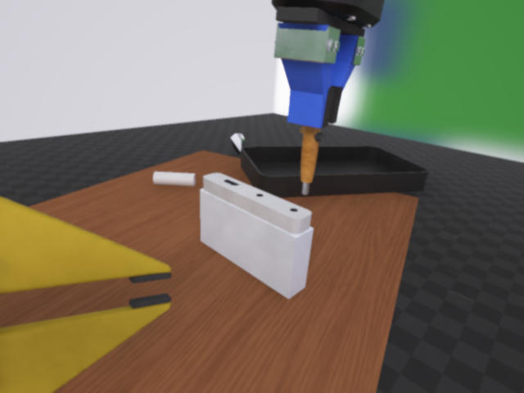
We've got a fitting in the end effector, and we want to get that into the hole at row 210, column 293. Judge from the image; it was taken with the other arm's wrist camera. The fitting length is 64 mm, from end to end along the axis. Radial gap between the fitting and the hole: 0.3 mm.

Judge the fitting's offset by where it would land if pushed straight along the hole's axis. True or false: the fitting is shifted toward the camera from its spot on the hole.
False

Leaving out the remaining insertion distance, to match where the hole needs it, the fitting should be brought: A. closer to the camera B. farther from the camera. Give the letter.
A

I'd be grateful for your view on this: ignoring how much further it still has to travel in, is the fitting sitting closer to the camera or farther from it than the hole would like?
farther

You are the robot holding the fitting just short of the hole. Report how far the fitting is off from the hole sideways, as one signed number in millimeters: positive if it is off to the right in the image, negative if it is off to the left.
+6.3 mm

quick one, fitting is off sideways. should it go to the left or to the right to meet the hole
to the left
